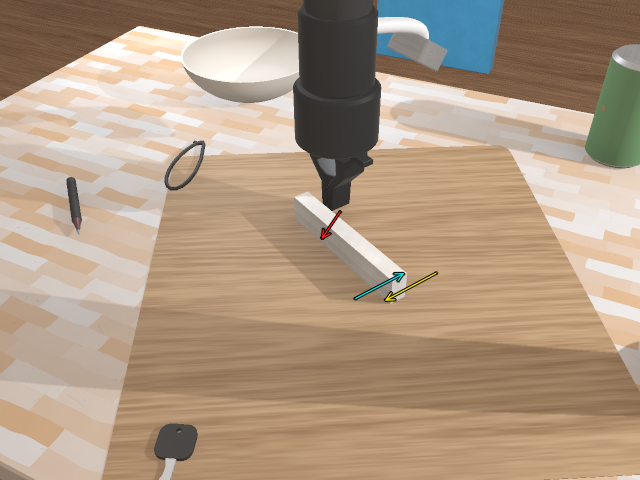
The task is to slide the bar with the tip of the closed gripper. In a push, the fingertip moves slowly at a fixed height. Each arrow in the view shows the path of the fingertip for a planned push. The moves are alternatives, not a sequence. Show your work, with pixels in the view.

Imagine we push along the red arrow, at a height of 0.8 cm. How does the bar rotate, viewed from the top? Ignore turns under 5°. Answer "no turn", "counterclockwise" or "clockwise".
Center of mass: [346, 243]
Path: [340, 211] to [322, 238]
Looking along the push, its line passes 2.7 cm right of the center of mass.
Pushing on the right turns it counterclockwise.
Answer: counterclockwise

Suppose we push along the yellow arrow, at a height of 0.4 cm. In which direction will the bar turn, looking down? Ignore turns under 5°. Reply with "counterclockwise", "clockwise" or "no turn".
Center of mass: [346, 243]
Path: [436, 273] to [386, 300]
Looking along the push, its line passes 7.3 cm left of the center of mass.
Pushing on the left turns it clockwise.
Answer: clockwise
